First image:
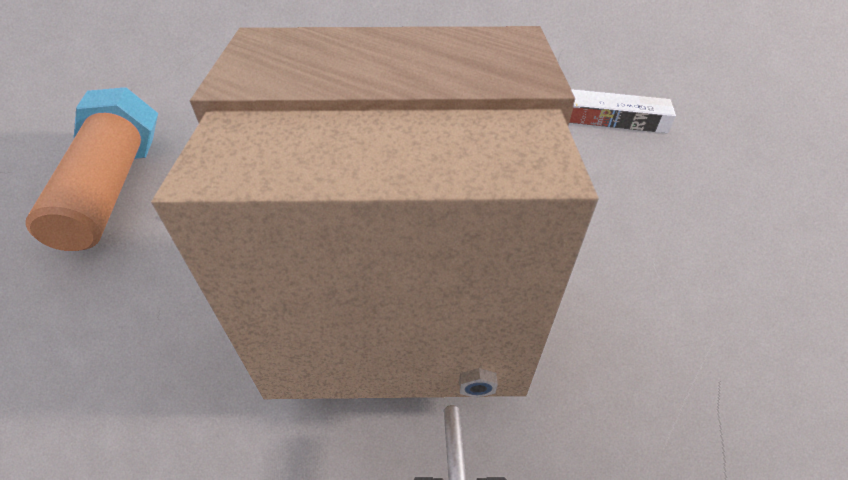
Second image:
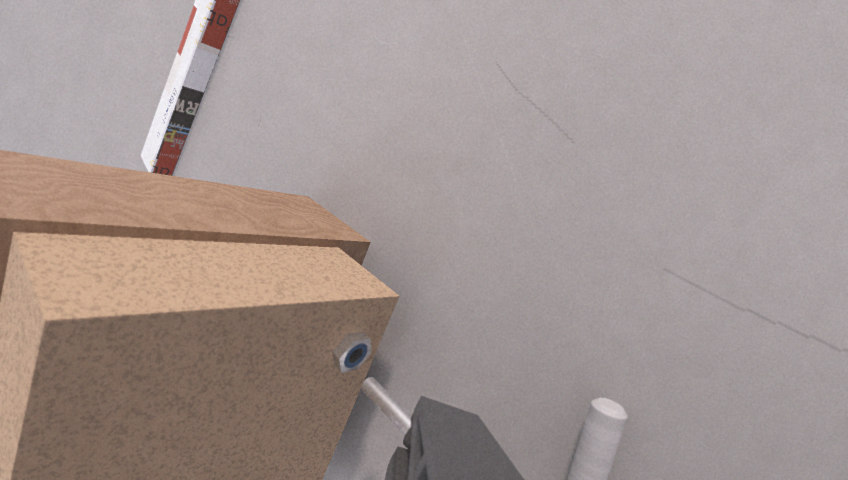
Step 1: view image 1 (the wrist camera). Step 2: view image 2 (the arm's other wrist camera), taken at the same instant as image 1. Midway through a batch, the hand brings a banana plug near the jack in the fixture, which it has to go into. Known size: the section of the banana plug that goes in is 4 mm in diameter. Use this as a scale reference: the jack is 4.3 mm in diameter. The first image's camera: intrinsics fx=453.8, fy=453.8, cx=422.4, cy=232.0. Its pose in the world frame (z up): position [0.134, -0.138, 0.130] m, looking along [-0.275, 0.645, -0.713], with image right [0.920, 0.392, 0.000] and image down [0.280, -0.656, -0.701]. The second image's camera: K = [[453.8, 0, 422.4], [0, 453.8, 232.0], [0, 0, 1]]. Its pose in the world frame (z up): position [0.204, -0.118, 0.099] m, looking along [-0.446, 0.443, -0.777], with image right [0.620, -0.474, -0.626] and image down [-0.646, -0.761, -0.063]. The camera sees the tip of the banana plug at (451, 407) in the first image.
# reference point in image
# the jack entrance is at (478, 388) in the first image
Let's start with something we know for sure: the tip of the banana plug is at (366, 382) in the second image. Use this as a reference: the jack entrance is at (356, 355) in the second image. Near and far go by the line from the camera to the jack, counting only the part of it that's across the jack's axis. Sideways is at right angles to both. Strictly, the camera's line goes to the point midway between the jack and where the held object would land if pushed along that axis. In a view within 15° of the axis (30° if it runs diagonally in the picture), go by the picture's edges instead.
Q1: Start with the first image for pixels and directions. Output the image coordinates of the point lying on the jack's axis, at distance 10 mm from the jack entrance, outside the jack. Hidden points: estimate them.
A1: (482, 429)
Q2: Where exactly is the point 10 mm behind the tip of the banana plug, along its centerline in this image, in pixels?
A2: (454, 448)
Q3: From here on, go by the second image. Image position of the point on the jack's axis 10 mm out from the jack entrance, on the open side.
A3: (382, 381)
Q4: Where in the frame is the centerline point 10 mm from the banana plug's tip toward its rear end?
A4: (392, 408)
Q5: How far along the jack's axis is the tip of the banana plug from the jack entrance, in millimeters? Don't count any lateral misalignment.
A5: 3 mm
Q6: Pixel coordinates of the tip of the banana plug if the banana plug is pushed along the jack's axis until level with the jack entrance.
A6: (359, 375)
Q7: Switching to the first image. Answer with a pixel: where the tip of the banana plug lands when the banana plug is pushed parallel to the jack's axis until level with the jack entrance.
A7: (450, 396)
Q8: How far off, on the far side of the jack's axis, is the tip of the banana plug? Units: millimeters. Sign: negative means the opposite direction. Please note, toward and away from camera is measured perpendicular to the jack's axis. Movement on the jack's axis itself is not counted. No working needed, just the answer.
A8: 4
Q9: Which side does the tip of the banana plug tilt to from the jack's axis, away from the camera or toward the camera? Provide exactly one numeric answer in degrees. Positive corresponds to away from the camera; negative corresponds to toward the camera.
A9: 1.0
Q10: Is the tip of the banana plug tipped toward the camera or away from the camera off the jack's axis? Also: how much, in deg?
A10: 1.0° away
